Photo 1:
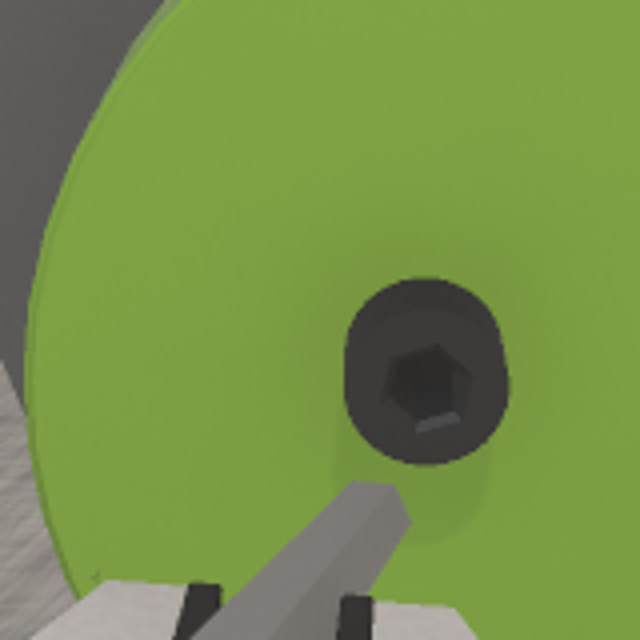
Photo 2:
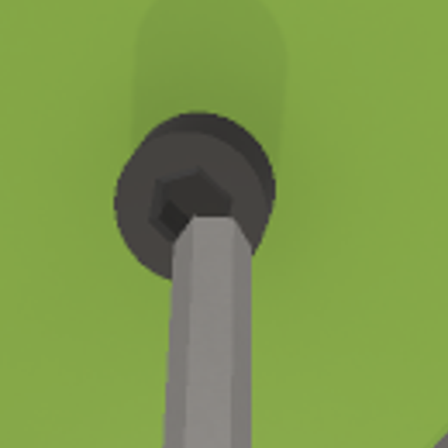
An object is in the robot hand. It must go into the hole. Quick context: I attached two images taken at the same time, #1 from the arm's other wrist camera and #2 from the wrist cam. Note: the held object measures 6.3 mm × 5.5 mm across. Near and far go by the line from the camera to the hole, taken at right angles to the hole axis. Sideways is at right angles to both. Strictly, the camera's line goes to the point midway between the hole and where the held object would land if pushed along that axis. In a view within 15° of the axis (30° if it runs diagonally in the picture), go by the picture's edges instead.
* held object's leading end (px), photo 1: (371,517)
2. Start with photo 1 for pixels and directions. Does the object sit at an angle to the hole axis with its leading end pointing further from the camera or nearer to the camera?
further
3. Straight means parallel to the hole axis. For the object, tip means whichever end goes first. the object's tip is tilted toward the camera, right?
no
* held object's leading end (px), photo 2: (213,243)
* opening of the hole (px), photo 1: (426,389)
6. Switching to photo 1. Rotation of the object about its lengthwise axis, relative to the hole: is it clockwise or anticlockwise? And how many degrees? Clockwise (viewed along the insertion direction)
clockwise, 21.2°
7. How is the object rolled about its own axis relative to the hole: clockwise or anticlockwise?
clockwise
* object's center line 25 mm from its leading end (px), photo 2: (207,442)
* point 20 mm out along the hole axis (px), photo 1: (434,484)
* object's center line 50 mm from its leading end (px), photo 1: (277,634)
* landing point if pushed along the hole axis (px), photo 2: (241,183)
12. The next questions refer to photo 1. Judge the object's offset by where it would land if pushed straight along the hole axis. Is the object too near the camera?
No
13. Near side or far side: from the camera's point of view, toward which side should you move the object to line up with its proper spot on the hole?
Near side
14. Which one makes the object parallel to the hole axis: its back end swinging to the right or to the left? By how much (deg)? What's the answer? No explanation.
right, 4.9°
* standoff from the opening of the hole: 20 mm
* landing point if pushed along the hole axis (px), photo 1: (370,418)
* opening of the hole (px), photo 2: (190,210)
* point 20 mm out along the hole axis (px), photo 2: (156,272)
